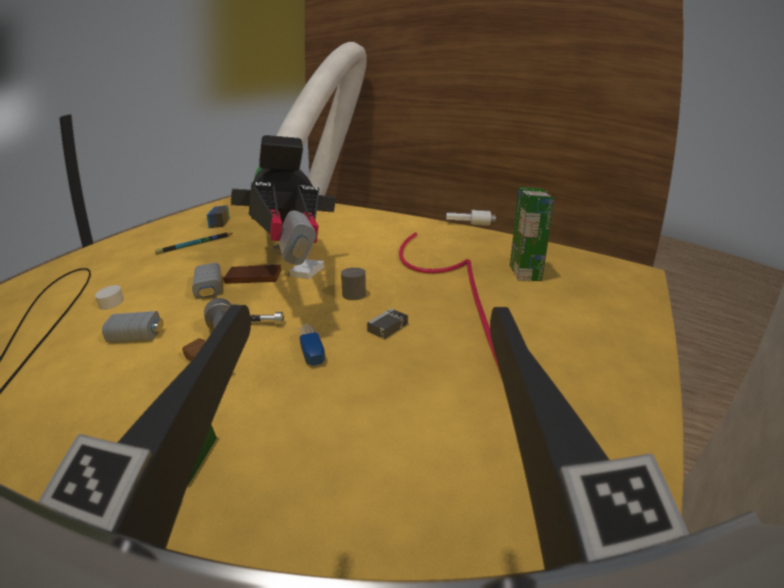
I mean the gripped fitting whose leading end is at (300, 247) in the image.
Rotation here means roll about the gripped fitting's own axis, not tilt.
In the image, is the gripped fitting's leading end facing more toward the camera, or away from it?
toward
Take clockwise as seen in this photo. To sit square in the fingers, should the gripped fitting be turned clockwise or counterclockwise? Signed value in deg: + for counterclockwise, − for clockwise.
19
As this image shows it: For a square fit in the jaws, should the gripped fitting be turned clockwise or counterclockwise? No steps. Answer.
counterclockwise
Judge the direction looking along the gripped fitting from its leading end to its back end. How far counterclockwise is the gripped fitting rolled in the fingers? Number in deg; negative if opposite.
-19
